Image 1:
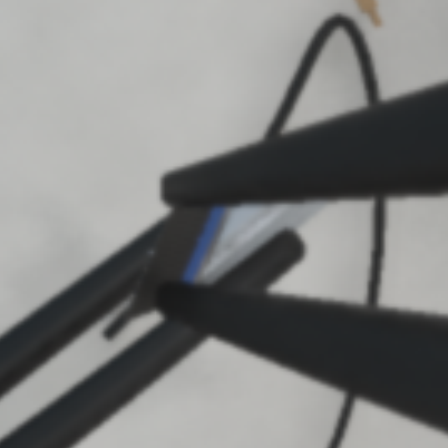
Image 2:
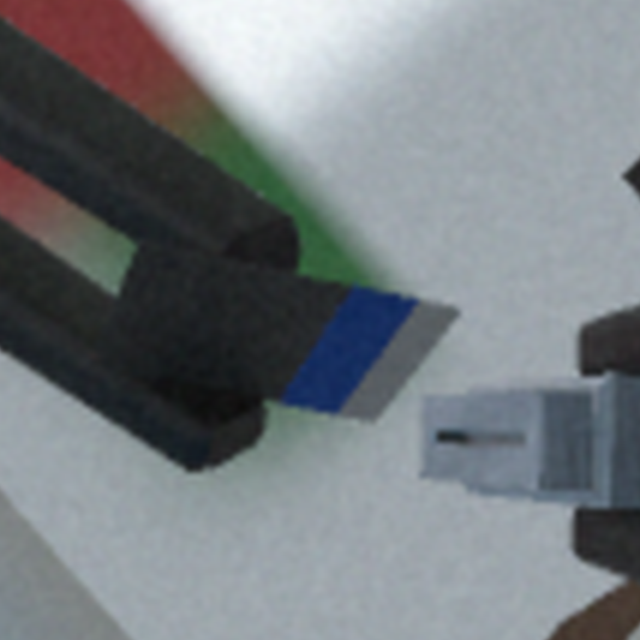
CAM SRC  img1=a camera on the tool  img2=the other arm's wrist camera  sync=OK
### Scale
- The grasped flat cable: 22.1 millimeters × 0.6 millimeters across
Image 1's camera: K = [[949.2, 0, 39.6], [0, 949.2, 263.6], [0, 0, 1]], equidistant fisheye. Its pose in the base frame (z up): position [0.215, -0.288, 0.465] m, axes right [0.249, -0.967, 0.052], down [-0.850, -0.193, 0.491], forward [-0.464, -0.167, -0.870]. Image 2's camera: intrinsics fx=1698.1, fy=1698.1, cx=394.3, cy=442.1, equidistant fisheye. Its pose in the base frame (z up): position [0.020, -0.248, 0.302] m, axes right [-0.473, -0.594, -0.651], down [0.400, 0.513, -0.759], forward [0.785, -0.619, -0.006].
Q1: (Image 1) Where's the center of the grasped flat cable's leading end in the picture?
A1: (213, 248)
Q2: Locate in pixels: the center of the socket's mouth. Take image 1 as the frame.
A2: (208, 225)
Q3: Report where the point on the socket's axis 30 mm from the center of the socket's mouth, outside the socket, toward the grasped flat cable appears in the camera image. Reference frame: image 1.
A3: (124, 222)
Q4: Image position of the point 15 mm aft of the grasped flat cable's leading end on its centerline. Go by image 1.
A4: (180, 257)
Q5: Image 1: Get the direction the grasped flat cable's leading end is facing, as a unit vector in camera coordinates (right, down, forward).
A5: [0.55, -0.12, 0.82]
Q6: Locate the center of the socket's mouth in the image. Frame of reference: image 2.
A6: (475, 438)
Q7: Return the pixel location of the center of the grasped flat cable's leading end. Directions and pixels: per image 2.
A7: (415, 368)
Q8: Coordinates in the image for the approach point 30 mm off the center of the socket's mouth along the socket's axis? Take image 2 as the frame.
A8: (158, 430)
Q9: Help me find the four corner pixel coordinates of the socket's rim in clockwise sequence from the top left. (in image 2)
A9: (433, 431), (523, 433), (523, 446), (433, 443)
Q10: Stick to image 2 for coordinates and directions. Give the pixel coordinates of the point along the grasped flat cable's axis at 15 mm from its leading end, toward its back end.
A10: (260, 336)
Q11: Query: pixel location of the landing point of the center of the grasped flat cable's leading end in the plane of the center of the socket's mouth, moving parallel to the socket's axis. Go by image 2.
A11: (473, 371)
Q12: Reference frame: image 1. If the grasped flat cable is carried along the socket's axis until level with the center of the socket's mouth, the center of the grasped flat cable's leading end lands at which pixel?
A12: (227, 248)
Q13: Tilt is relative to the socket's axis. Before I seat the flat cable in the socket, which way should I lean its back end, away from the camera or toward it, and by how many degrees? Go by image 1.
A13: Away from the camera, by 6.8 degrees.
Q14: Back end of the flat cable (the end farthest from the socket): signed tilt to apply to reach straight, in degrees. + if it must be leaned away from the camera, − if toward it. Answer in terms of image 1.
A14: 6.8°
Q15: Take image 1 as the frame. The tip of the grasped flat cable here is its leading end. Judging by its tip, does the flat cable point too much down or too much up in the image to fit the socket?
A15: up
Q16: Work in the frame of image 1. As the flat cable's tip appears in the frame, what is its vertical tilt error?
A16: Tip tilted up
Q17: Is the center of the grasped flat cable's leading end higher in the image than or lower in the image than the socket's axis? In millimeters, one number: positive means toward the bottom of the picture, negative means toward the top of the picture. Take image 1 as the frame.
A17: 4.5
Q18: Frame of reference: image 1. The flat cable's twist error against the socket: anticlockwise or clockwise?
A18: The twist error is anticlockwise.
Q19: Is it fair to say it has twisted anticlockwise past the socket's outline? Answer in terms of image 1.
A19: Yes
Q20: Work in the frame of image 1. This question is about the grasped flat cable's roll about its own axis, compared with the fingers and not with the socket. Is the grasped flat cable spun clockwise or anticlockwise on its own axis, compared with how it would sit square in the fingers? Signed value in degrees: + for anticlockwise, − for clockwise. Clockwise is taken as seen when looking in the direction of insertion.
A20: -26.0
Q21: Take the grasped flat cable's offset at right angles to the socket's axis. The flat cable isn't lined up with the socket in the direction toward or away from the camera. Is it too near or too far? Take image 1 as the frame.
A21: Too near
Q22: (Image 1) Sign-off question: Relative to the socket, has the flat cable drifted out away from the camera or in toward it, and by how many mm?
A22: In toward the camera, 4.5 mm
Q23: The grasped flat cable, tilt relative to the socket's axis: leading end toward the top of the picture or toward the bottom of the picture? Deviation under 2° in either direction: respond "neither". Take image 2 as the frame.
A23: Down
